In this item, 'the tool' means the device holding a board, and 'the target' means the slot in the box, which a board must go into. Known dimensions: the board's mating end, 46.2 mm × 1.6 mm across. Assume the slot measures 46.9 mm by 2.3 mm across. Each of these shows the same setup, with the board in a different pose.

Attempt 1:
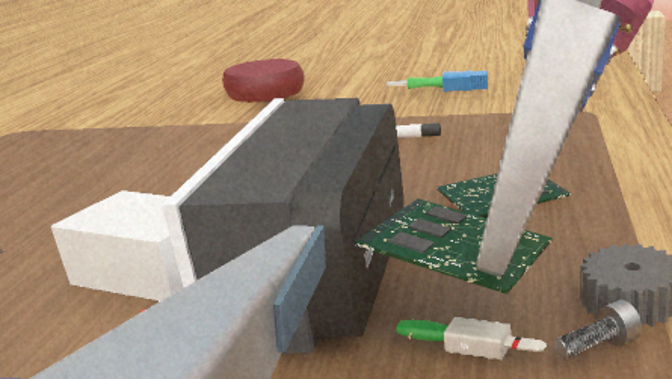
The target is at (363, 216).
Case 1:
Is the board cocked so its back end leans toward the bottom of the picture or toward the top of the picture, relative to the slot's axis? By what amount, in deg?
Down, 17°
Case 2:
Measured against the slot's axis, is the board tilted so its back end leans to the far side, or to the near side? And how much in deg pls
Near side, 16°
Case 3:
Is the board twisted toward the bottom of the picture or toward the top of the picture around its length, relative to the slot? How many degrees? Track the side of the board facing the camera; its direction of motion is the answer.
Up, 2°
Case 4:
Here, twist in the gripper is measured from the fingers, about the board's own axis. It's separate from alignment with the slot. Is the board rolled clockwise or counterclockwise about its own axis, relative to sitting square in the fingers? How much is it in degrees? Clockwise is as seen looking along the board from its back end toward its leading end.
Counterclockwise, 25°
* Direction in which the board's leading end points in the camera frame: [-0.92, -0.27, 0.29]

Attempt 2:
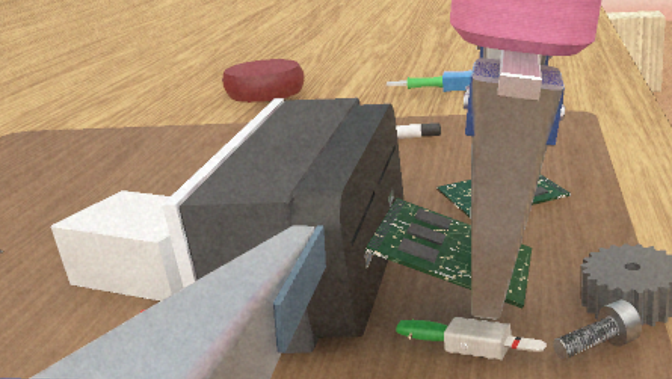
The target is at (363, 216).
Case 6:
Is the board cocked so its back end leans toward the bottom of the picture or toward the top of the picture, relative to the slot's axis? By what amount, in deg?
Down, 22°
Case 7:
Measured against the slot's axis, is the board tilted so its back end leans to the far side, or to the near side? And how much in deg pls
Far side, 5°
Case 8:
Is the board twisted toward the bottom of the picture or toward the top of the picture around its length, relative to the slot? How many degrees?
Up, 1°
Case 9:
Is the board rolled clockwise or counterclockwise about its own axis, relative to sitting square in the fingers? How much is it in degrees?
0°
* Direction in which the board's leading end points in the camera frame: [-0.94, -0.35, -0.04]

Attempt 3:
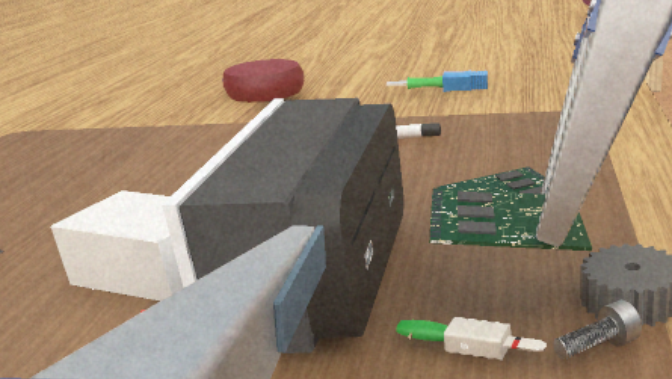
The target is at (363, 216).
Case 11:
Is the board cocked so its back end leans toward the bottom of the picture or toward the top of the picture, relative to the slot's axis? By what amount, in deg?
Down, 5°
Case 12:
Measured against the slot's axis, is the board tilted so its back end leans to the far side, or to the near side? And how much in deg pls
Far side, 7°
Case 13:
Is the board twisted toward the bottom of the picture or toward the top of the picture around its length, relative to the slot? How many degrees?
0°
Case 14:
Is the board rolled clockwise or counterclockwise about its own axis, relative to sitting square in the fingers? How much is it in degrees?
Counterclockwise, 19°
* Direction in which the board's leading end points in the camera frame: [-1.00, -0.05, -0.08]

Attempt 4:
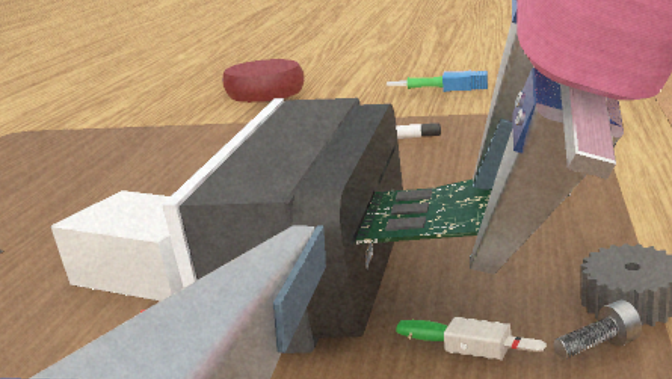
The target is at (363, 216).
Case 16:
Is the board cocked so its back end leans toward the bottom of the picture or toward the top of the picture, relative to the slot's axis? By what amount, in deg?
Up, 2°
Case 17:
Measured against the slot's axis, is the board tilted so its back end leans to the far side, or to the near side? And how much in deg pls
Far side, 1°
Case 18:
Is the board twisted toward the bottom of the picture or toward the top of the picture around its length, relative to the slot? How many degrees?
Up, 2°
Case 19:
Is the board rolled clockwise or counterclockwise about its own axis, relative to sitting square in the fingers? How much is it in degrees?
Clockwise, 22°
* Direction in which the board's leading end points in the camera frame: [-1.00, 0.07, 0.04]

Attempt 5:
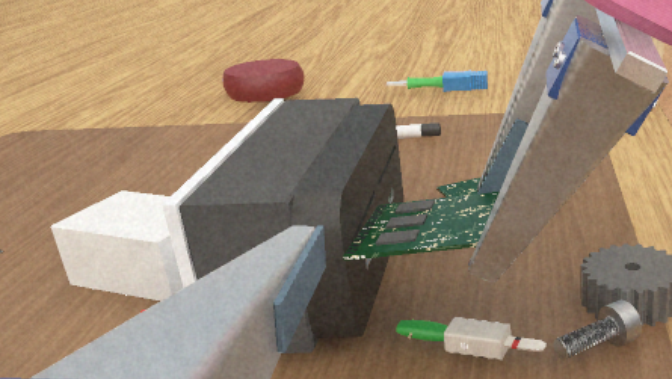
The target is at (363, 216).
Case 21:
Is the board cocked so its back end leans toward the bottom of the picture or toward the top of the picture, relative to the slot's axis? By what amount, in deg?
Up, 4°
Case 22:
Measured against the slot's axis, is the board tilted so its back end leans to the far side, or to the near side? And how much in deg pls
Near side, 7°
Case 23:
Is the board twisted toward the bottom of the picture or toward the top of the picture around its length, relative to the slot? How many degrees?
Up, 3°
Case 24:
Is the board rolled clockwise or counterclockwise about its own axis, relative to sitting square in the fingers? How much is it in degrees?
Clockwise, 8°
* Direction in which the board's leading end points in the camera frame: [-0.98, 0.10, 0.17]

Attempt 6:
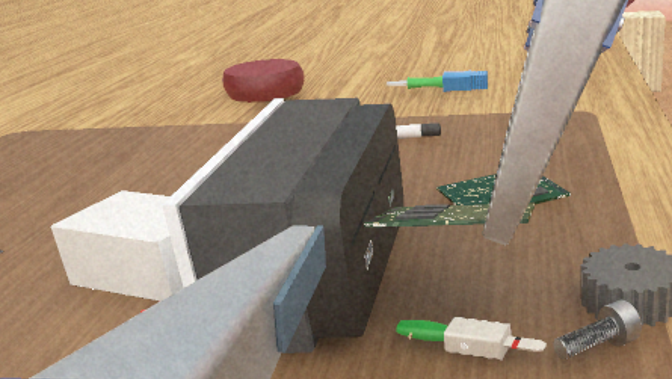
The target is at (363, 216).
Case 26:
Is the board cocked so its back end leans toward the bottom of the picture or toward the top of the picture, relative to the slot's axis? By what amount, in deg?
0°
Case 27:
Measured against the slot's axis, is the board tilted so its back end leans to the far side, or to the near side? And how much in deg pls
Near side, 3°
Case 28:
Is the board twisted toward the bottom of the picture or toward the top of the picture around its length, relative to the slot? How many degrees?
Up, 17°
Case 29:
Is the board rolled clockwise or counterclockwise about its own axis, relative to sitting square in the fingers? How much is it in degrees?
0°
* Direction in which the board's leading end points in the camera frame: [-0.99, 0.02, 0.11]

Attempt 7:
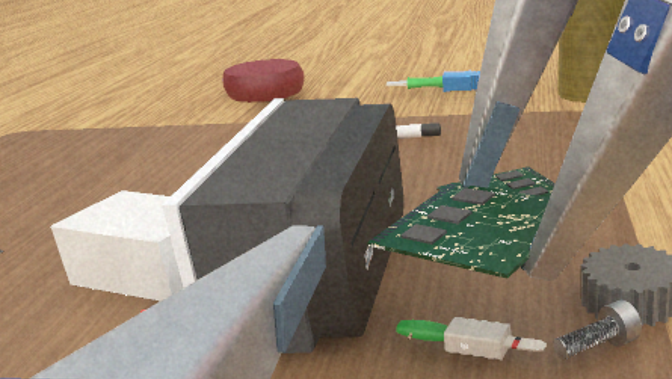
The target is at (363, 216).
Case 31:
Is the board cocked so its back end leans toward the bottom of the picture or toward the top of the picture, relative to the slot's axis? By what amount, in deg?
Down, 9°
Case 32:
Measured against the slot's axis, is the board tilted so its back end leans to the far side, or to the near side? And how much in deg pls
Near side, 33°
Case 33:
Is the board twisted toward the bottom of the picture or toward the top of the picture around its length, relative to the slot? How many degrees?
Down, 5°
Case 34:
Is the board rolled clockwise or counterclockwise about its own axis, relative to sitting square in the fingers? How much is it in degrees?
Clockwise, 9°
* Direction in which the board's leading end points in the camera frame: [-0.80, -0.16, 0.57]

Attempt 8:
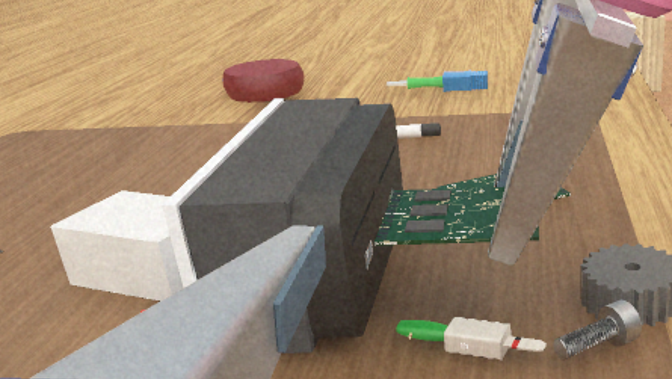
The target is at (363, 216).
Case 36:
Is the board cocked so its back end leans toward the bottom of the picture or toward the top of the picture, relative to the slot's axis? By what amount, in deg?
0°
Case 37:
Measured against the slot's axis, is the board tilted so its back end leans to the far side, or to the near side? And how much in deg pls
0°
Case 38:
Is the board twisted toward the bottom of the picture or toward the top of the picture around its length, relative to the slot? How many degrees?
0°
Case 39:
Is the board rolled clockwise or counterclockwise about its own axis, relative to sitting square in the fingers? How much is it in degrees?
0°
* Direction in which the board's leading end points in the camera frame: [-1.00, 0.03, 0.05]
